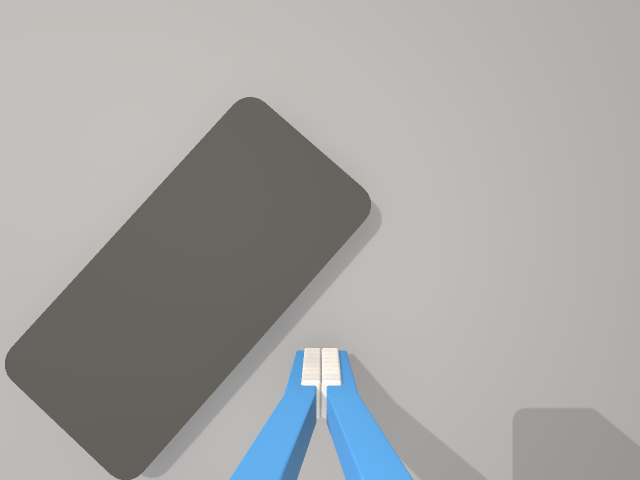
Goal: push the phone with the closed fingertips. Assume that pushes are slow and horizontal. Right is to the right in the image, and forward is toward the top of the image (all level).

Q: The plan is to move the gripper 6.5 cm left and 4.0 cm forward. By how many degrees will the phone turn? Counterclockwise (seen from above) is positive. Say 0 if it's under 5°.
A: 0

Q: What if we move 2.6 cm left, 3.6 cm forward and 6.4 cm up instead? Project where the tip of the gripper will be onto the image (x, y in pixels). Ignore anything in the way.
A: (191, 300)
